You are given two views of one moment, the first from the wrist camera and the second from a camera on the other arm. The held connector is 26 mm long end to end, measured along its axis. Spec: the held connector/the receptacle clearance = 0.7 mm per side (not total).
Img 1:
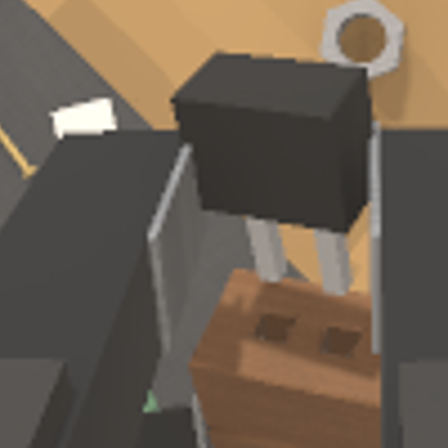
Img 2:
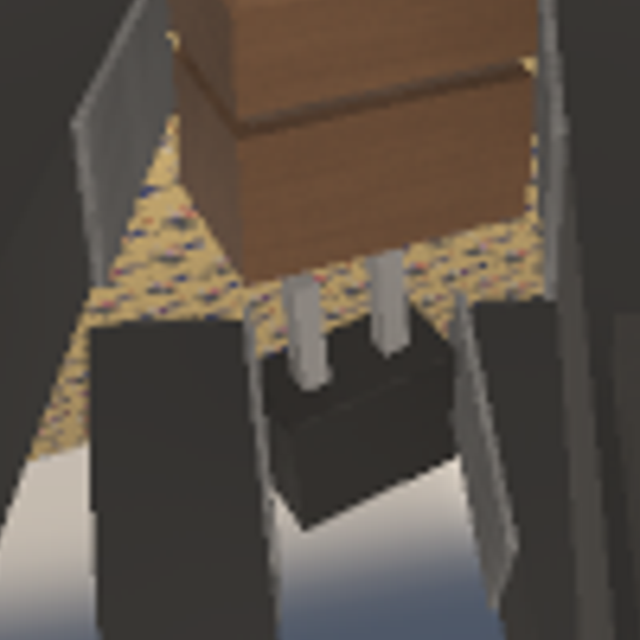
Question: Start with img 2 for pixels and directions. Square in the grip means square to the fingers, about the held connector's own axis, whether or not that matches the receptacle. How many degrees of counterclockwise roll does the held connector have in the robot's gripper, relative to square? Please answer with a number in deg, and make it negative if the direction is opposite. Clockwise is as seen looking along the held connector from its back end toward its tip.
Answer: -21.9
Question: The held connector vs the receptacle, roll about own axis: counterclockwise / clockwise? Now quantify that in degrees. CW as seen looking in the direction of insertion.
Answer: Clockwise, 5.4°
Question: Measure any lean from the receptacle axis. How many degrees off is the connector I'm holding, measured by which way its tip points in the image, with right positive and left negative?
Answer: -3.0°
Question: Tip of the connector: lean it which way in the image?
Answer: Right
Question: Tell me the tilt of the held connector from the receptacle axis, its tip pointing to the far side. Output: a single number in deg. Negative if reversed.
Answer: -7.4
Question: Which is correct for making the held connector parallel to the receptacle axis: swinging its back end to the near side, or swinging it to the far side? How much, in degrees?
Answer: Near side, 7.4°
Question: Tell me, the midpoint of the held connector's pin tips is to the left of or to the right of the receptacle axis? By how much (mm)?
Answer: Left, 0.8 mm
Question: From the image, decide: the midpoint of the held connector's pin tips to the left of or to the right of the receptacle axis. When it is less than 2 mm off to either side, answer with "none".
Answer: none
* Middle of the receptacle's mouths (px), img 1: (305, 331)
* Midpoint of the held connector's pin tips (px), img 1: (305, 280)
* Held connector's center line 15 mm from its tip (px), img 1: (284, 171)
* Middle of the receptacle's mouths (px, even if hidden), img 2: (350, 203)
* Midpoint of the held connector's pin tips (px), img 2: (341, 261)
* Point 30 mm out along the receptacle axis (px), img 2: (354, 482)
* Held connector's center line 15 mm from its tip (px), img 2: (353, 385)
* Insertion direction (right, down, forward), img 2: [0.05, -0.85, -0.52]
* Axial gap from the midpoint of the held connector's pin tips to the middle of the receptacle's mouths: 6.8 mm
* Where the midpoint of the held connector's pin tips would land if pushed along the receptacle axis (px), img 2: (340, 191)
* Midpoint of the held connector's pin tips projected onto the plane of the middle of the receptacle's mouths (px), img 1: (310, 319)
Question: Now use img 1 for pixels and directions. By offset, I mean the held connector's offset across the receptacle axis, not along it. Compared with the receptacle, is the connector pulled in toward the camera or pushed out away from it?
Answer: Pushed out
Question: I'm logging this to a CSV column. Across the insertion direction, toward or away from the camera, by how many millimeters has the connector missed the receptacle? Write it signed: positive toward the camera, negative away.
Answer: -1.8
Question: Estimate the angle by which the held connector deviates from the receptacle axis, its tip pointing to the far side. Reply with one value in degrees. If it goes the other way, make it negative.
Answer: -7.4
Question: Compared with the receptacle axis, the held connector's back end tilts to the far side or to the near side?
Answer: Far side
